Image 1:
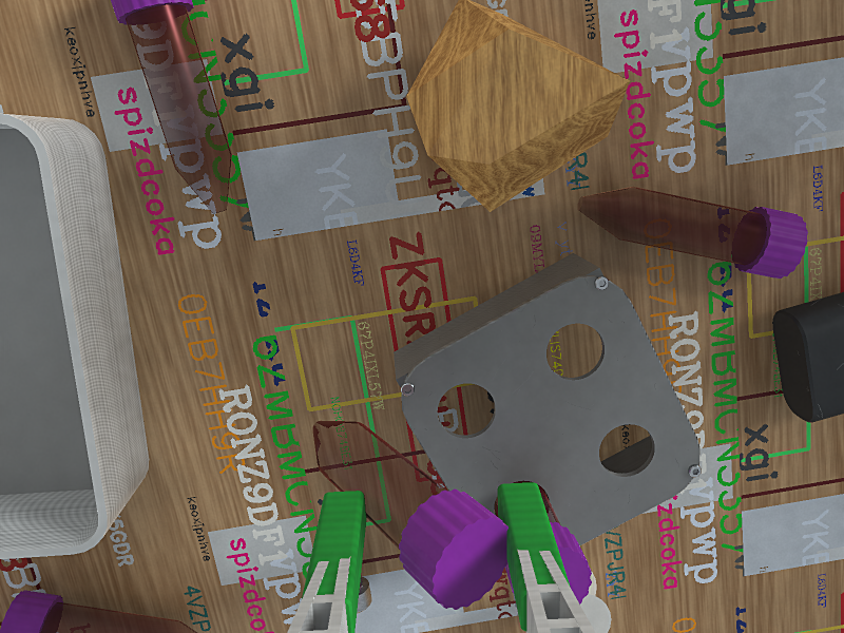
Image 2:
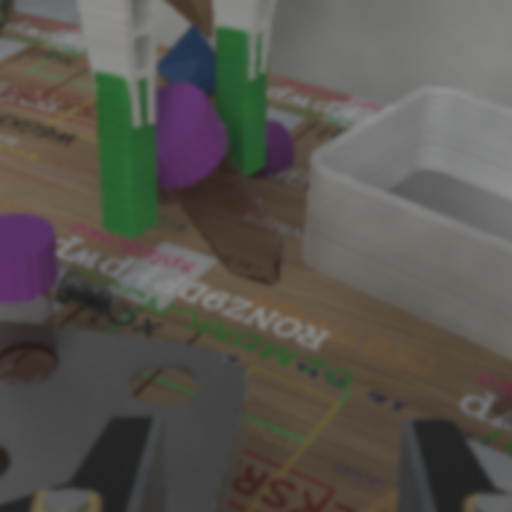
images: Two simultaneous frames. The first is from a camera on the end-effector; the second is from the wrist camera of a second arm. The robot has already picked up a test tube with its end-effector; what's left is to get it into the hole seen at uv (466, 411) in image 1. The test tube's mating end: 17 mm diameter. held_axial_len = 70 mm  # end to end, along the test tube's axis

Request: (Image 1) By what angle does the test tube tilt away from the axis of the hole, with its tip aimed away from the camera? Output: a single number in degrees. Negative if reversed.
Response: -8
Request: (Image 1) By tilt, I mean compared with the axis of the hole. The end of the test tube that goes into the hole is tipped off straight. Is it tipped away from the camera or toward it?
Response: toward
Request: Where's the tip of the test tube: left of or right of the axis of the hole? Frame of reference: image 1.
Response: left
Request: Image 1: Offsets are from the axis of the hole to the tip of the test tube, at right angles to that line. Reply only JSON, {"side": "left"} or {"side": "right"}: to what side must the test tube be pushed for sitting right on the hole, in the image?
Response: {"side": "right"}
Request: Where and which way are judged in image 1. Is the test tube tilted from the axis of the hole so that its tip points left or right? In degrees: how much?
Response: 31° left
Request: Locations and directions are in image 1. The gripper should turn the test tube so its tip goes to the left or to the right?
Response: So the tip goes to the right.
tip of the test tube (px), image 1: (319, 427)
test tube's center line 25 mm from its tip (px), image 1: (363, 466)
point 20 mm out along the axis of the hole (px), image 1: (475, 438)
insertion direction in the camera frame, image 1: [-0.06, -0.24, 0.97]
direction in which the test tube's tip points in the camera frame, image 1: [-0.57, -0.28, 0.77]
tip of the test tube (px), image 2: (272, 279)
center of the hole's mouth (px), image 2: (164, 383)
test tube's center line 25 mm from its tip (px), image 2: (238, 228)
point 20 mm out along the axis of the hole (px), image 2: (163, 319)
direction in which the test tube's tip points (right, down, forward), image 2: [0.35, 0.41, 0.85]
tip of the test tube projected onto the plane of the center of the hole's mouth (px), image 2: (270, 307)
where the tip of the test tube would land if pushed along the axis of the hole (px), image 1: (321, 415)
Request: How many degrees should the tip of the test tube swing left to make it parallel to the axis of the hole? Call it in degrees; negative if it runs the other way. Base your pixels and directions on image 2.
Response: 24
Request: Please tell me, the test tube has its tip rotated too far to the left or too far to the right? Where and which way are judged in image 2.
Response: Too far to the right.
